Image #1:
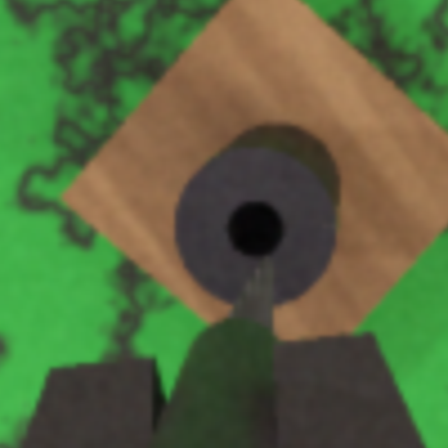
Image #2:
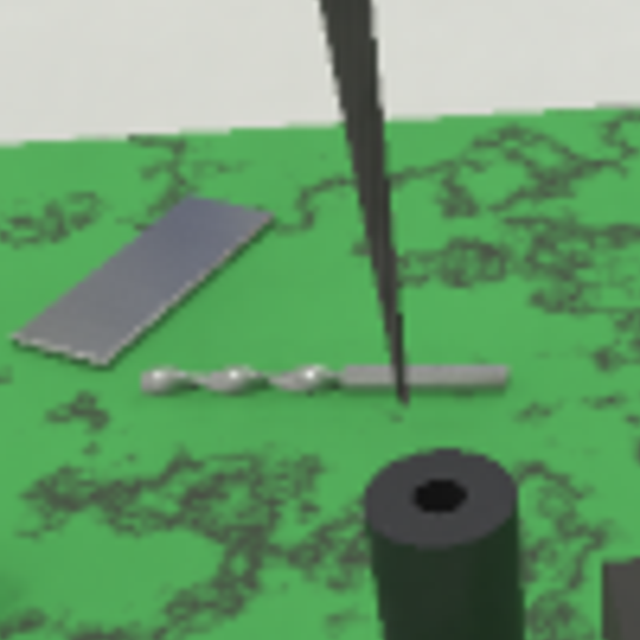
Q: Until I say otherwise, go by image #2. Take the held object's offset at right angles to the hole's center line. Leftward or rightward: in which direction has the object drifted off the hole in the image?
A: Leftward
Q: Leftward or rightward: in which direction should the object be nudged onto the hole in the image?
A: Rightward
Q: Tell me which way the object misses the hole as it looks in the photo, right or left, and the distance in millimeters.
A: Left, 2 millimeters
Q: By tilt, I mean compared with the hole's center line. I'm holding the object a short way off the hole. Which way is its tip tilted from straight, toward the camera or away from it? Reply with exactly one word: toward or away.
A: toward
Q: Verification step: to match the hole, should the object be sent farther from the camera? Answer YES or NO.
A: NO
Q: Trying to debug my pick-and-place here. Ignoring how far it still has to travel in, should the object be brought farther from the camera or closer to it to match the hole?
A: Closer
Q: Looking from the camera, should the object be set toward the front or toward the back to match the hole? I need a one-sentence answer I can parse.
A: It should be set toward the front.
